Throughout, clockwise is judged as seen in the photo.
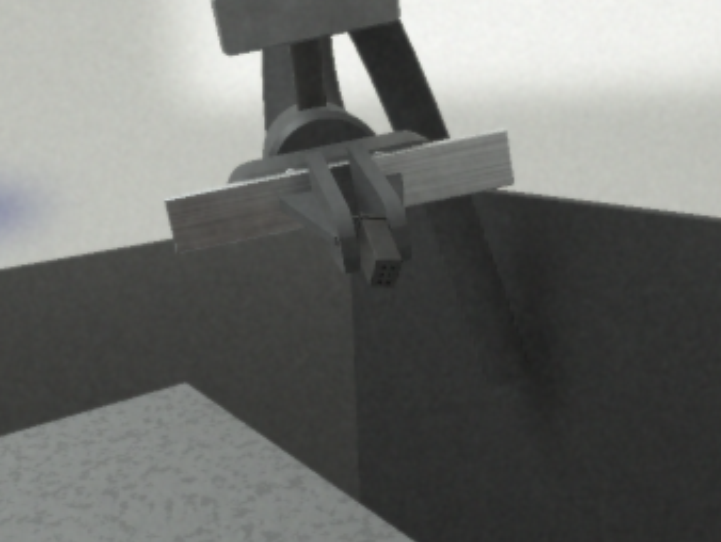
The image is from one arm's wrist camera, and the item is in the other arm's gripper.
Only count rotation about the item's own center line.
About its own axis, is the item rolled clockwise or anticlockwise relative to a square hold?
Clockwise

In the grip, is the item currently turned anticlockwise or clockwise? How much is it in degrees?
18° clockwise
